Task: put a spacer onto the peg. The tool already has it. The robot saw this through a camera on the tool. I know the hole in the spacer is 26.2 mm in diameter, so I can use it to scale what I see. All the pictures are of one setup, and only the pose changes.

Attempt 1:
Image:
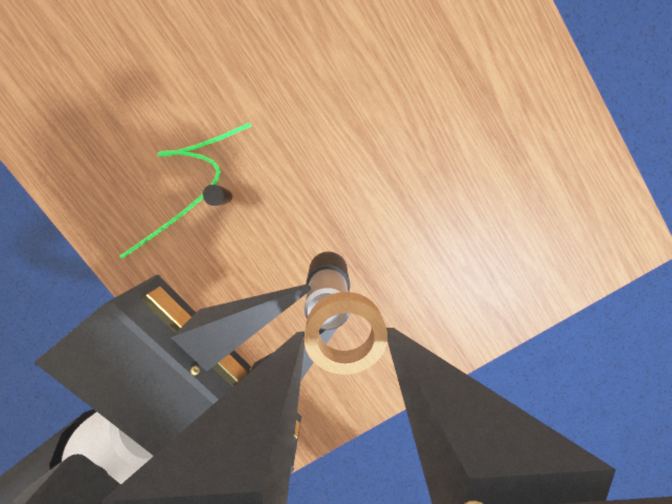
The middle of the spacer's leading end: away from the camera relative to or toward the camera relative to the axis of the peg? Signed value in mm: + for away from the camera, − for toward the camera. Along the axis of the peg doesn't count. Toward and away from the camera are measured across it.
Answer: +0.9
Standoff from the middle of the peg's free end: 15.7 mm

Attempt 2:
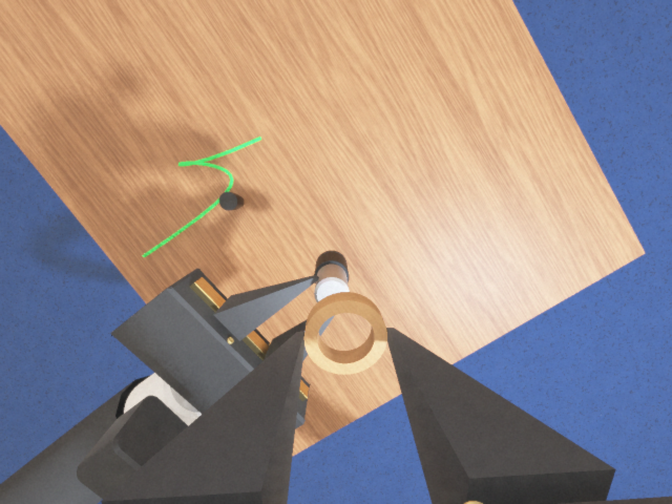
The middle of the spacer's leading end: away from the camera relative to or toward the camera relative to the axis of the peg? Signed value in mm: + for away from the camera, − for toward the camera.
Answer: -9.8
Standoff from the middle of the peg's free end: 61.1 mm
